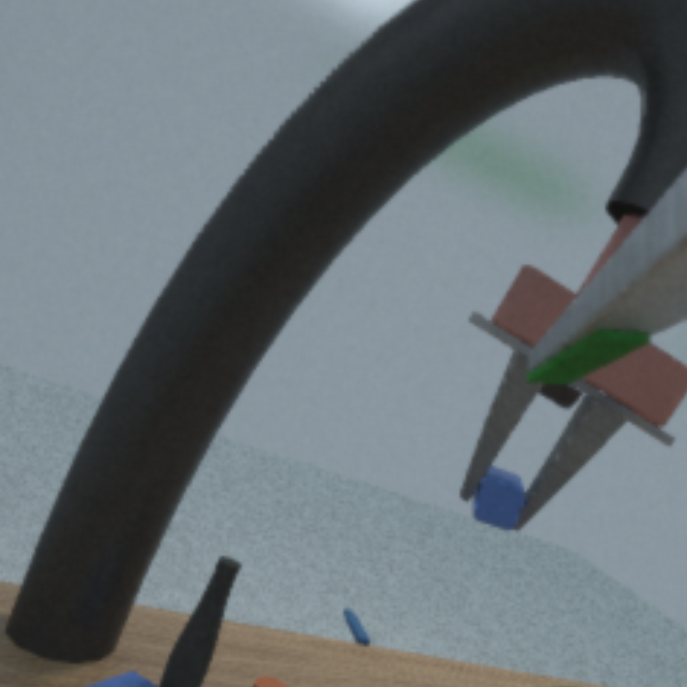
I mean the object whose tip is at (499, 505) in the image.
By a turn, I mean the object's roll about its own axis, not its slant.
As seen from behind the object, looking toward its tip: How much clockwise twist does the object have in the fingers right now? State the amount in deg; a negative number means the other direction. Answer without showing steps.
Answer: 12.1

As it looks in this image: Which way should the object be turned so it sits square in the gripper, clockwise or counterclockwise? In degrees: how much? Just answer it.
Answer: 12.1 degrees clockwise

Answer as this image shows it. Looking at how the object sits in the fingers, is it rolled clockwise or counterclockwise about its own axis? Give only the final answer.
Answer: Counterclockwise

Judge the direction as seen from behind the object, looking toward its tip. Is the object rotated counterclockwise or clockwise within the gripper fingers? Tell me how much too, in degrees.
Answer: 12.1 degrees clockwise
